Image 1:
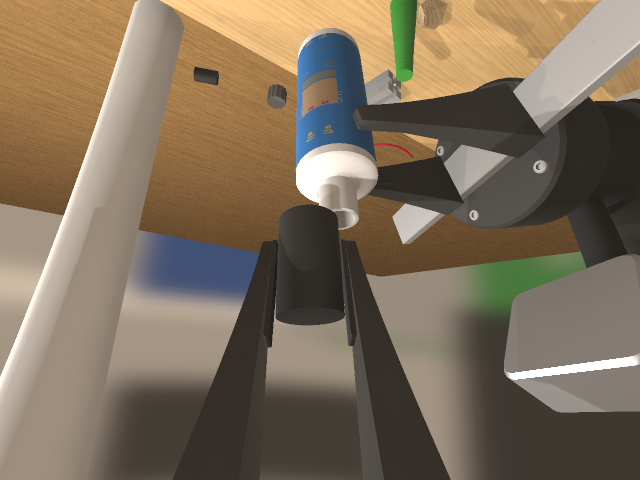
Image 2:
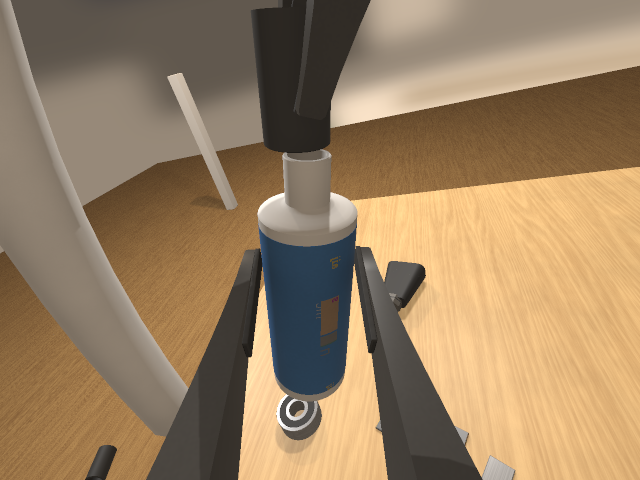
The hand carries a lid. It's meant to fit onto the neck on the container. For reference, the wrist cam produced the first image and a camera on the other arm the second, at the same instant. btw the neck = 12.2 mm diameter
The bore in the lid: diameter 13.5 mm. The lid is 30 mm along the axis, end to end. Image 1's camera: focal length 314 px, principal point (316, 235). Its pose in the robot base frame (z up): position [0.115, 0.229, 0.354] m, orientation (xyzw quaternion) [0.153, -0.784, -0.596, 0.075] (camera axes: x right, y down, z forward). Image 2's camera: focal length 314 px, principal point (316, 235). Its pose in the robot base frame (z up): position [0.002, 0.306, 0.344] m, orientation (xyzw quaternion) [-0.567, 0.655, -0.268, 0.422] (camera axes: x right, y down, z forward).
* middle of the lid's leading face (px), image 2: (297, 143)
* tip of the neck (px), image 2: (306, 154)
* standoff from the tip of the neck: 0.0003 m
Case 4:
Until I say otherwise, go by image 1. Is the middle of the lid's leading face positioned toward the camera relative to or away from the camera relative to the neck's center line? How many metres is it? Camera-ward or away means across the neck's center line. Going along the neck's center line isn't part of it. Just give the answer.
toward, 0.0007 m
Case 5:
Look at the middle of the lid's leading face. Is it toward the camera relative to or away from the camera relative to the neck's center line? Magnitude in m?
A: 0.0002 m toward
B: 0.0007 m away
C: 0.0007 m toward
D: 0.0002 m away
C
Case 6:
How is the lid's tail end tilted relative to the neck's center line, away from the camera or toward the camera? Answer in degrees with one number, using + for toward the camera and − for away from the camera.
-1
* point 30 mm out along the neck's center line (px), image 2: (305, 6)
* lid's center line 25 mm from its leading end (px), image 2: (292, 34)
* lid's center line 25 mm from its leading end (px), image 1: (310, 300)
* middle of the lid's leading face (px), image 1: (308, 220)
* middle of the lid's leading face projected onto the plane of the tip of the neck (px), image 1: (308, 219)
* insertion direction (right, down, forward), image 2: [0.00, 0.86, 0.52]
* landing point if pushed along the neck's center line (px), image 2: (297, 144)
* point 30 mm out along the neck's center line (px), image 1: (345, 316)
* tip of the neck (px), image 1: (339, 220)
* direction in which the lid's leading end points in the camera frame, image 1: [-0.03, -0.88, 0.48]
